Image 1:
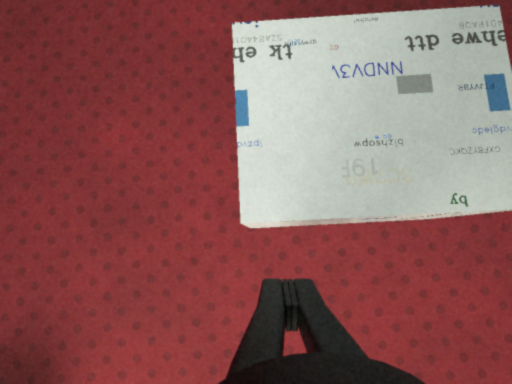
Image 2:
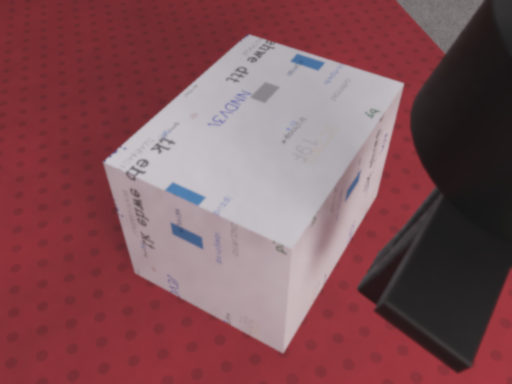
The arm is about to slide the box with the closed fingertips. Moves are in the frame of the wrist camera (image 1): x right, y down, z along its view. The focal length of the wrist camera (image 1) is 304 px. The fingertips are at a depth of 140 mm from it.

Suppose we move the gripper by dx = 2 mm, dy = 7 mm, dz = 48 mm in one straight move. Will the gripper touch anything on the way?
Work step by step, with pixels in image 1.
Path of the gripper's tip: [287, 290] to [281, 276]
Height above the table: 64 mm to 15 mm
Nothing is in the way.
Answer: No

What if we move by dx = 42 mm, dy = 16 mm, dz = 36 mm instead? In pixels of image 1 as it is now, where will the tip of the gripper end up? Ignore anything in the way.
[353, 297]

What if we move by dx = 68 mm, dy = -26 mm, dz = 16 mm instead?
[416, 229]

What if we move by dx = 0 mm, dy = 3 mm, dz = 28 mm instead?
[282, 279]

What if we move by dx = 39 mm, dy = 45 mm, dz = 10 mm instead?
[364, 375]

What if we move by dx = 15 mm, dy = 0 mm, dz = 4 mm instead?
[318, 287]

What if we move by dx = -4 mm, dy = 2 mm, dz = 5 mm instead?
[277, 291]

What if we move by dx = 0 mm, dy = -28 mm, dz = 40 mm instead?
[280, 221]

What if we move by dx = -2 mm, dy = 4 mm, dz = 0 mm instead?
[283, 300]
